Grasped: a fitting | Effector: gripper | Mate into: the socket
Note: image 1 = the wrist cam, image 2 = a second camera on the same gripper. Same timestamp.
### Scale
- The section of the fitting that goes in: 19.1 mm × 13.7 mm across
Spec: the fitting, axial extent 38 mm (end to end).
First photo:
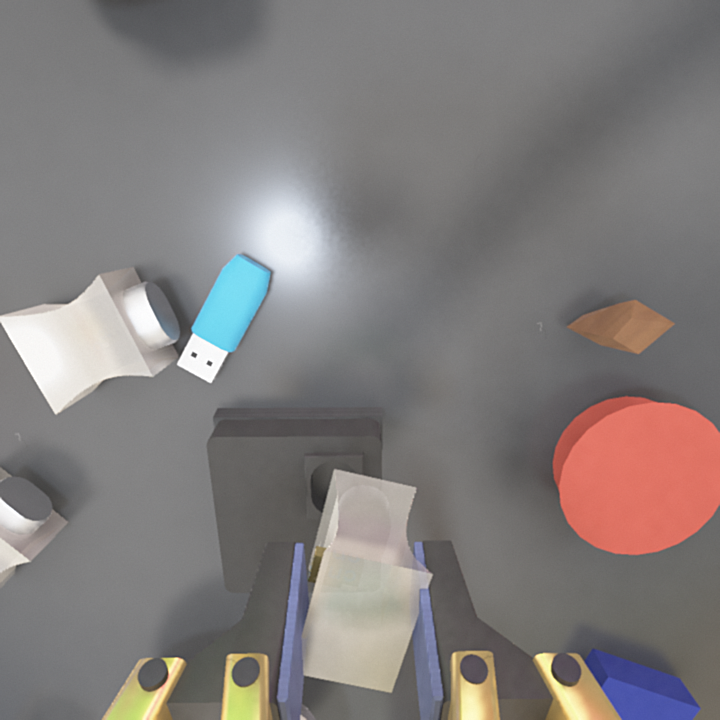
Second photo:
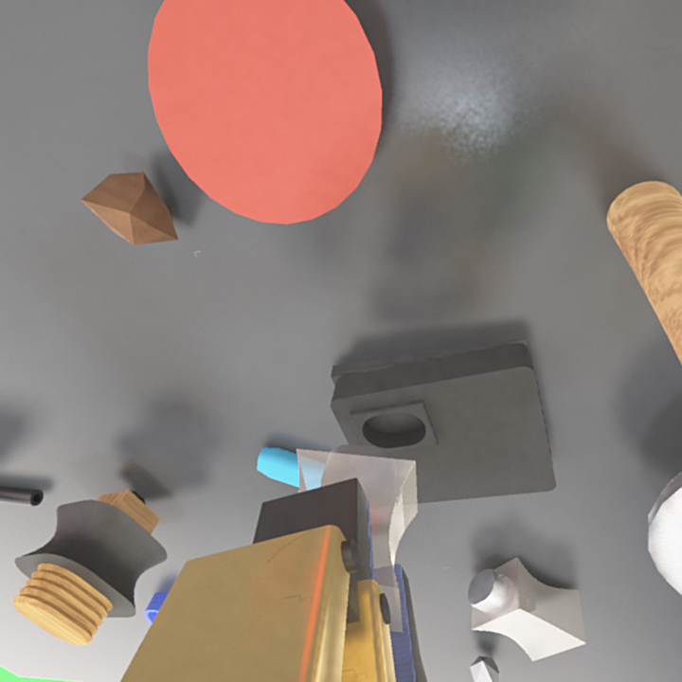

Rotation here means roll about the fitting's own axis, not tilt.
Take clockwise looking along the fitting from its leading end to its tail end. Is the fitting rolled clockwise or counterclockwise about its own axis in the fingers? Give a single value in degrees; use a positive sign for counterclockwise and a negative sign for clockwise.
14.3
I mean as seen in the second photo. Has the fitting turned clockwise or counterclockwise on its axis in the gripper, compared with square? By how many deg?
14.3 degrees clockwise
